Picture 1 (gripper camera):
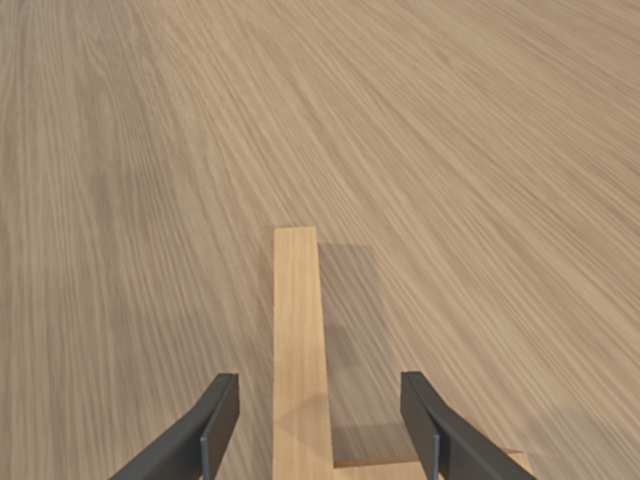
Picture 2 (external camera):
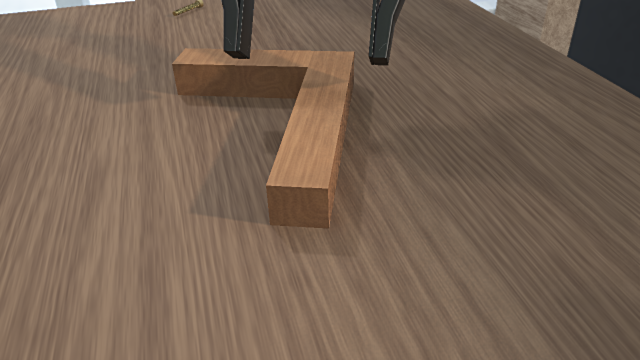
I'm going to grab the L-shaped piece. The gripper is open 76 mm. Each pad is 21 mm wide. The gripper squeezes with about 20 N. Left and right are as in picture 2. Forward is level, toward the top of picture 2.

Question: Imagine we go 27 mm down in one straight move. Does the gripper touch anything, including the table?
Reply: No
